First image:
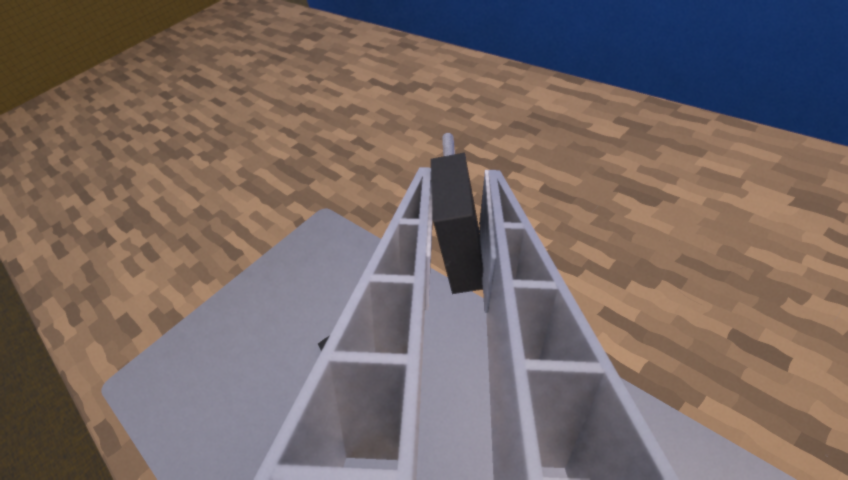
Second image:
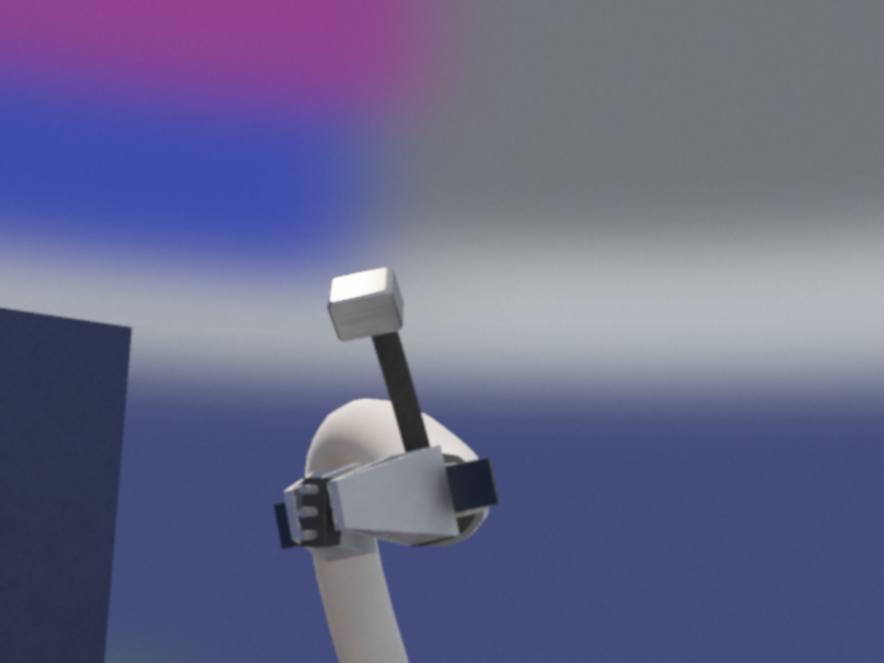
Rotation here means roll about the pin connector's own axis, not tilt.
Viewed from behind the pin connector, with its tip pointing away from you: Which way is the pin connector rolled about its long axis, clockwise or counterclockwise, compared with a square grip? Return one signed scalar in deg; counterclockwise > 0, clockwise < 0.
12.8
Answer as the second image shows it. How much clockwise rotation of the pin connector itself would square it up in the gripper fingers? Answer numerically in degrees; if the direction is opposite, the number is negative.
-12.8
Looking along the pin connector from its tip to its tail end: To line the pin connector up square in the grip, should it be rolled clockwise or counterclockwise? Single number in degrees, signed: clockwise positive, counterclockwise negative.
-12.8
